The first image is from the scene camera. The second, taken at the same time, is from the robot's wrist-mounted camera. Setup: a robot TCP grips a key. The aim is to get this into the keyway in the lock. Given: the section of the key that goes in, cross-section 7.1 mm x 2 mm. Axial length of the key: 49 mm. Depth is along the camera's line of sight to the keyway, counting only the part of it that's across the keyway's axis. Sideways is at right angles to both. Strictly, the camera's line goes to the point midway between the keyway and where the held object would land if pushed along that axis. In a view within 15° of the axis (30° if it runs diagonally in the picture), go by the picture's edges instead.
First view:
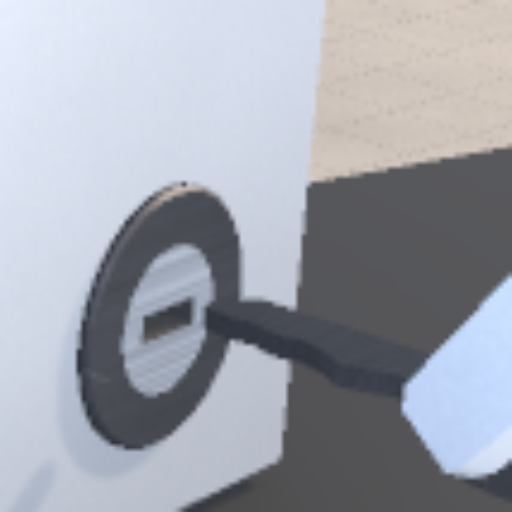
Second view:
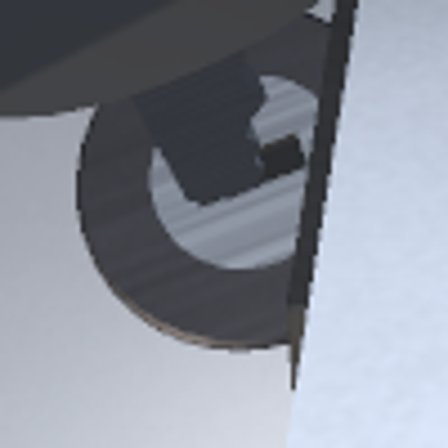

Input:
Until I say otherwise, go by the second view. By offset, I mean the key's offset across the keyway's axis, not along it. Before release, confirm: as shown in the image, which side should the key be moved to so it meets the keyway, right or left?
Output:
Right

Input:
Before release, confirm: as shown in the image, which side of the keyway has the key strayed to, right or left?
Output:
Left

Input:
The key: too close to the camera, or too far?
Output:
Too close

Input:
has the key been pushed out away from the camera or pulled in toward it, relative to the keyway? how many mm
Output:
pulled in toward the camera, 1 mm
